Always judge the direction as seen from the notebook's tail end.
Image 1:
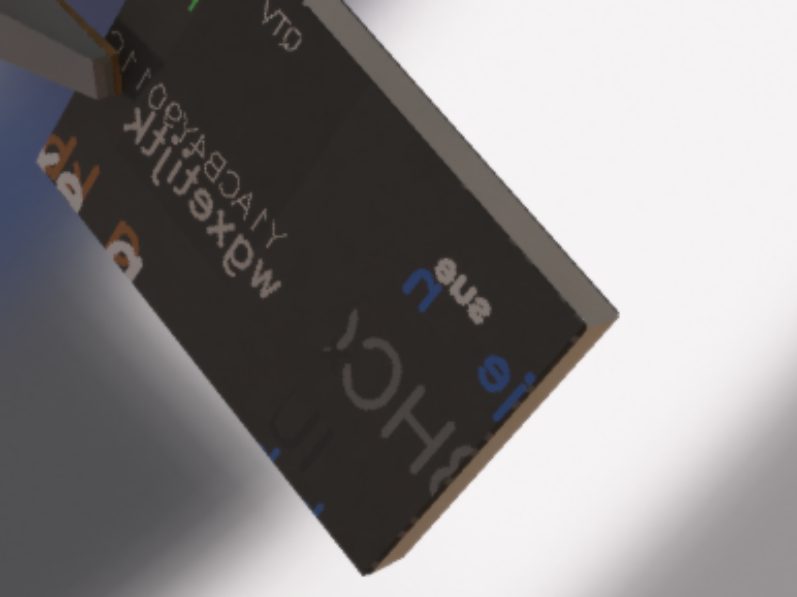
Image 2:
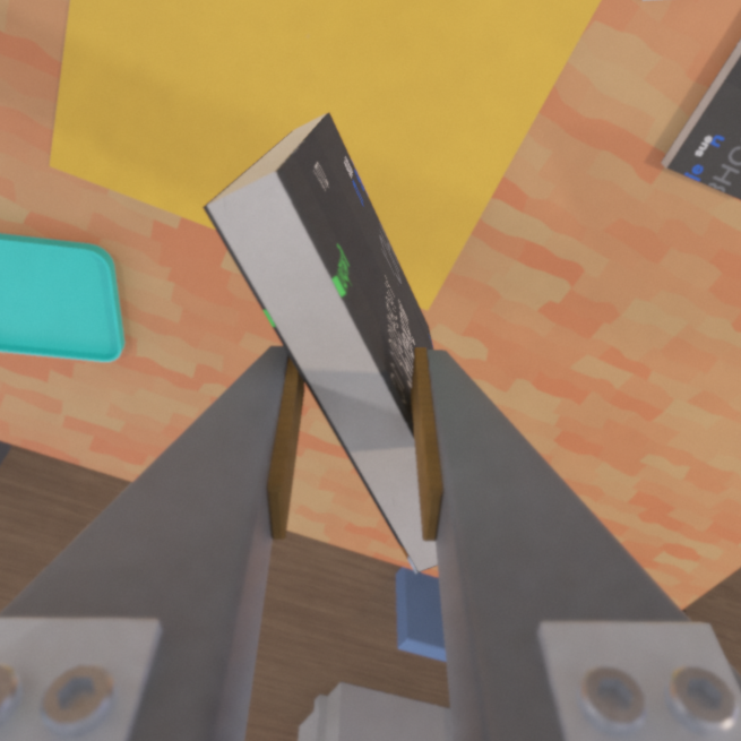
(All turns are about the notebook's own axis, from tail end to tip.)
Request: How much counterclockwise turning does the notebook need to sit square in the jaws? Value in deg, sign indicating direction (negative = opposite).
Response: -27
